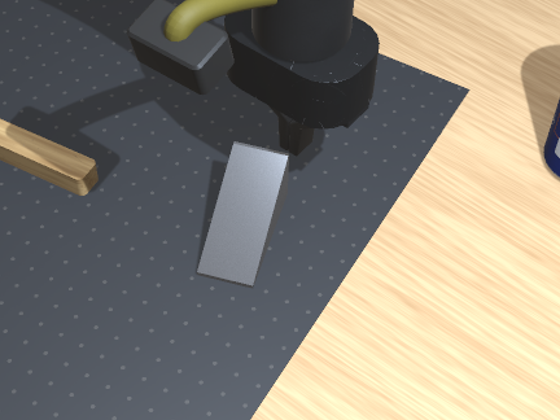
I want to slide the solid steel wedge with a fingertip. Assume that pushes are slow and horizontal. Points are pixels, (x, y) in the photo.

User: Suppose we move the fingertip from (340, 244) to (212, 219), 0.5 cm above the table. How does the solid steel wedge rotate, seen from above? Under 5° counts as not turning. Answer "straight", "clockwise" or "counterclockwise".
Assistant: clockwise
